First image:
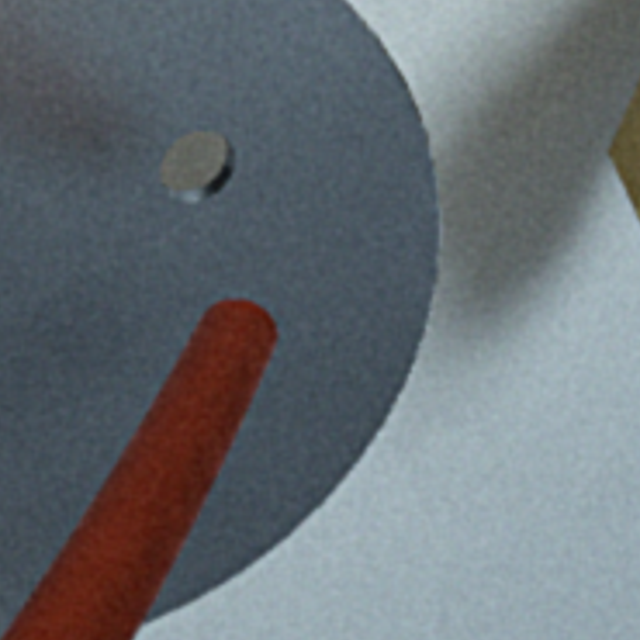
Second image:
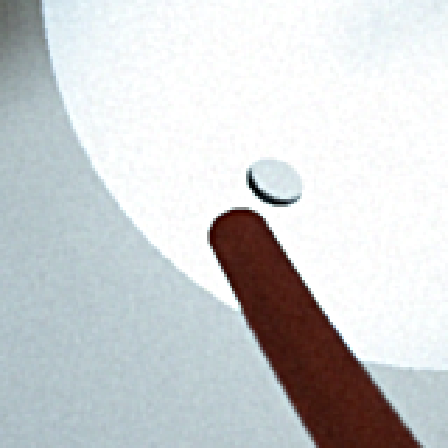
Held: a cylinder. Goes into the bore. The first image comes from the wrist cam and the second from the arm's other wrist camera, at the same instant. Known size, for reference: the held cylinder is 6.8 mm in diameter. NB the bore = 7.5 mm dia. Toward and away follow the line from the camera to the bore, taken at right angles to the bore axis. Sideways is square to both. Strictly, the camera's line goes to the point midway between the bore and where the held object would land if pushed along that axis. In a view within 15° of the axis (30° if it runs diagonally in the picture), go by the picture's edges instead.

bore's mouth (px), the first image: (197, 166)
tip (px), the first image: (237, 333)
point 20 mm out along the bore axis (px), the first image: (268, 261)
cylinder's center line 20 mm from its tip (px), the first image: (164, 474)
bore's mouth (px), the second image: (274, 182)
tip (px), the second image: (238, 234)
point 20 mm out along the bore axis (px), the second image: (226, 270)
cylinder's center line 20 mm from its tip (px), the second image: (303, 345)
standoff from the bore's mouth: 21.4 mm
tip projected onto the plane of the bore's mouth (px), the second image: (290, 142)
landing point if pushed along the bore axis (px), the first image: (168, 223)
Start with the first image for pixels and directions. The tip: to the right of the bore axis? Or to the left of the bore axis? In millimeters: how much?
left, 5.3 mm
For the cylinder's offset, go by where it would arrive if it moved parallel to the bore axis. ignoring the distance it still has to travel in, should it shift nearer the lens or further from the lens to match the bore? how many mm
nearer the lens, 3.4 mm
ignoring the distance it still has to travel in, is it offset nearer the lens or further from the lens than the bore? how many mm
further from the lens, 3.4 mm
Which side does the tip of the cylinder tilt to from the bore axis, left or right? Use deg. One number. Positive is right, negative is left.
26
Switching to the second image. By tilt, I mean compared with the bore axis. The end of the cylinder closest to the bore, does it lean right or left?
It leans left.
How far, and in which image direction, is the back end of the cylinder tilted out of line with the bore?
27° to the right
